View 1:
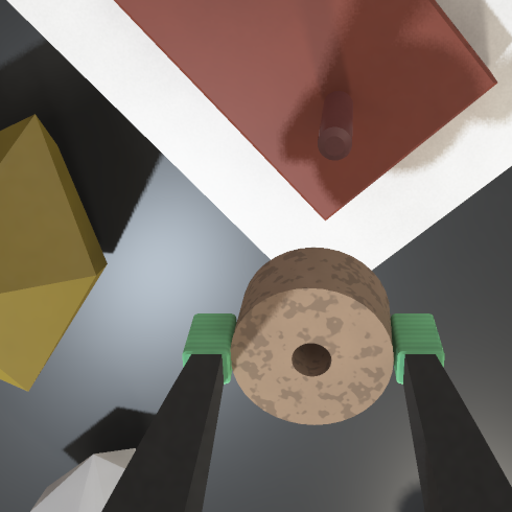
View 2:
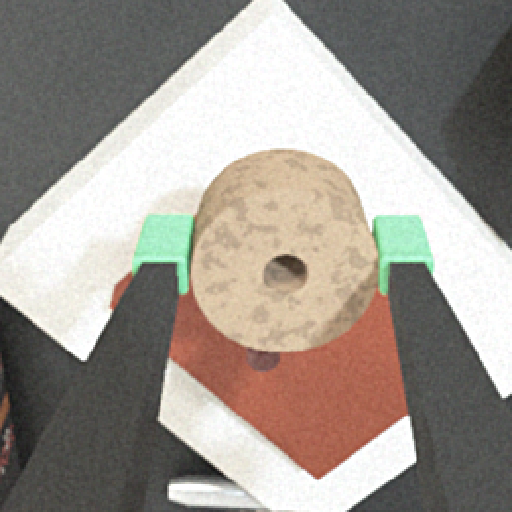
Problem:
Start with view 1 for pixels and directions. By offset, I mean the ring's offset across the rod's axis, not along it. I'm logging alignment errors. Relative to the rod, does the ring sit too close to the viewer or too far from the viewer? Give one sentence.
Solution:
It sits too far from the viewer.

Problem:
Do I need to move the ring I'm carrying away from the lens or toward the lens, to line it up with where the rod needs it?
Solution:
I need to move it toward the lens.
